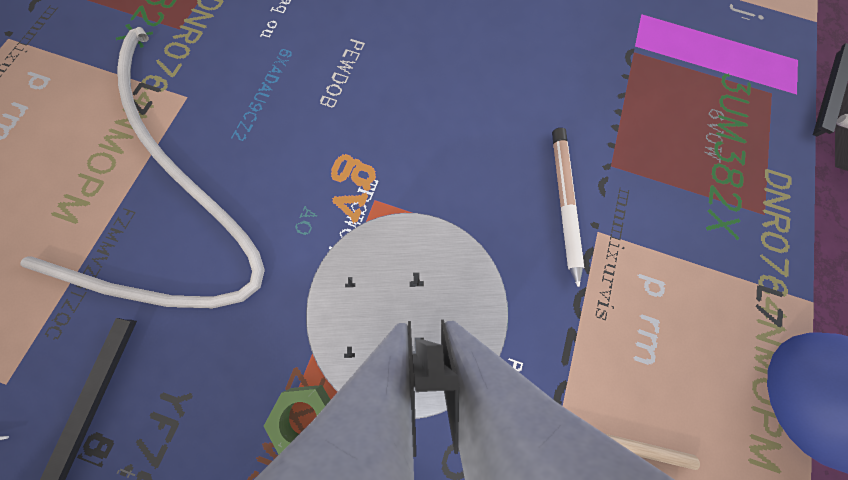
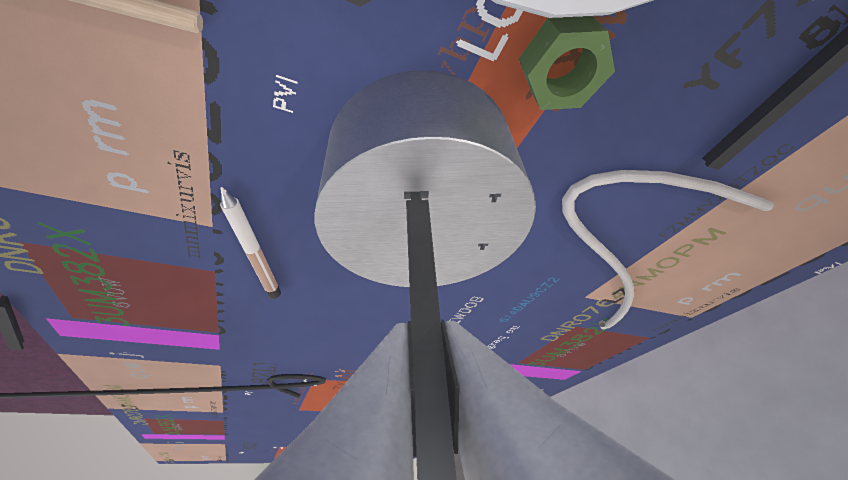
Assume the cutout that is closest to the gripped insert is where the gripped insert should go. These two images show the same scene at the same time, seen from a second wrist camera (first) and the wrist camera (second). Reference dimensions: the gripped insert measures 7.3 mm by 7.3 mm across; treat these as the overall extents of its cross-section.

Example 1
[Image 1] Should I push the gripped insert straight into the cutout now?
Yes. It's lined up and straight, so slide it straight in.
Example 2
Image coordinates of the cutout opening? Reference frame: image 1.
[419, 348]
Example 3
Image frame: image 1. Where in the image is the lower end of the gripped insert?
[419, 349]
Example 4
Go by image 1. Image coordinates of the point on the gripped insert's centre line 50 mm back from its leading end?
[427, 358]
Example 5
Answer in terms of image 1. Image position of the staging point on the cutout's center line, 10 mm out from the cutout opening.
[420, 349]
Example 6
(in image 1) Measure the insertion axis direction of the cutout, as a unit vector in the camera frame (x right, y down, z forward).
[-0.04, 0.27, 0.96]
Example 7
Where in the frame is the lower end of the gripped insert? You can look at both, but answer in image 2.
[417, 207]
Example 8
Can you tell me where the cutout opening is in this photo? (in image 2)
[416, 200]
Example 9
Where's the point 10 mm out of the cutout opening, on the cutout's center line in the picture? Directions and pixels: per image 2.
[417, 222]
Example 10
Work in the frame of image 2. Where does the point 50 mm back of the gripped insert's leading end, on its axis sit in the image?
[427, 356]
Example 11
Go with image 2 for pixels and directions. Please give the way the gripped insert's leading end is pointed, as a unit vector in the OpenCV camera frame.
[-0.06, -0.76, 0.64]
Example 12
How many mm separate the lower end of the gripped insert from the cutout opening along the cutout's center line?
4 mm
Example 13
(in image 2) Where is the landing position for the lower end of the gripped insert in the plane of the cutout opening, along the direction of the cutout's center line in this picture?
[416, 200]
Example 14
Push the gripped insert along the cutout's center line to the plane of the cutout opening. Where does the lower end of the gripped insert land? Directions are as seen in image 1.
[419, 349]
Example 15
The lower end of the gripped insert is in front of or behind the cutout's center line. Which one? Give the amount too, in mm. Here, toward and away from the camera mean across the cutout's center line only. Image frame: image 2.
0 mm
